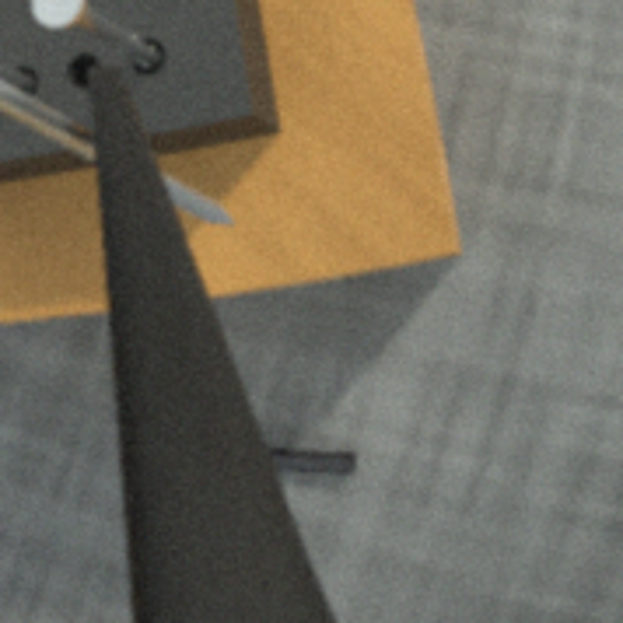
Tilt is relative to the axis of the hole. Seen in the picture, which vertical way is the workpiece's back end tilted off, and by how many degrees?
Up, 7°

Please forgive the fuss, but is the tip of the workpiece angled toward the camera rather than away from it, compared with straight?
Yes

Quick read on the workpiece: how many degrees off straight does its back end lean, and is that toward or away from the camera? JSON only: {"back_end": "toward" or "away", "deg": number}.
{"back_end": "away", "deg": 29}

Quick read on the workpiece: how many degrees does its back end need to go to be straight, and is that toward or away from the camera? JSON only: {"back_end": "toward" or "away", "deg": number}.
{"back_end": "toward", "deg": 29}

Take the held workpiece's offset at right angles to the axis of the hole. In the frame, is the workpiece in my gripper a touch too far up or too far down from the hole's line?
down

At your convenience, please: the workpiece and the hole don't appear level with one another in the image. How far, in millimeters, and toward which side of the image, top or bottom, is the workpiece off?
Toward the bottom, 10.7 mm

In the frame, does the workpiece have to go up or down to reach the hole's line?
It has to go up in the frame.

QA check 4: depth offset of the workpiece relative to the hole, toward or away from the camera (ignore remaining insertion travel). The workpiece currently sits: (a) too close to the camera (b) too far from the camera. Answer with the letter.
a

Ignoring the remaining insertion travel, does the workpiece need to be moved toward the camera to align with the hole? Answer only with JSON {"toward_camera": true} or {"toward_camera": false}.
{"toward_camera": false}

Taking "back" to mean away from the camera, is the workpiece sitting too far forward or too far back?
too far forward
